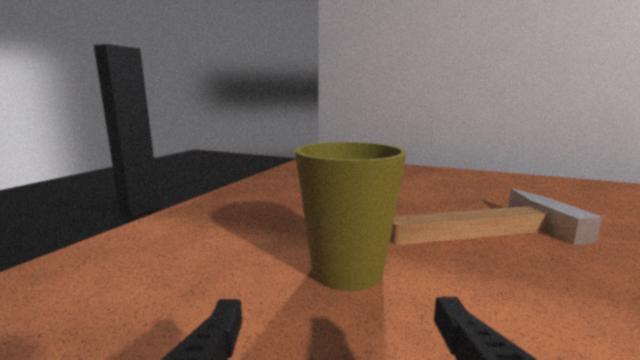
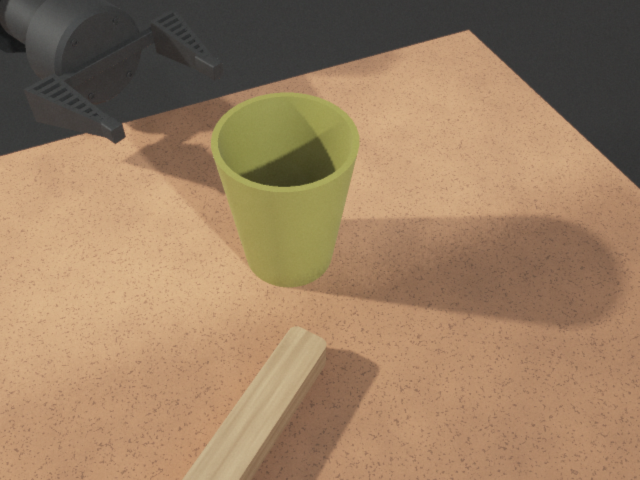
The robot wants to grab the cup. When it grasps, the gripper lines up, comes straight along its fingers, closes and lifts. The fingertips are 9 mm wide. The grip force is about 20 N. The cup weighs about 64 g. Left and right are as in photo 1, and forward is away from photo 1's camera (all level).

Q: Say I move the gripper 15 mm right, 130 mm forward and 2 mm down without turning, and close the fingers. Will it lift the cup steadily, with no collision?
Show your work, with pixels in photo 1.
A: Open fingertips: (299, 207) and (398, 206)
Their height above the table: 46 mm
Way in: clear.
The fingers overlap it by 47 mm from their tips.
Width at the pads: 64 mm
Once gripped, the pads press on it about 5° from head-on.
Weight: about 64 g
Center of mass: (348, 216)
The pads can hold that.
Answer: Yes
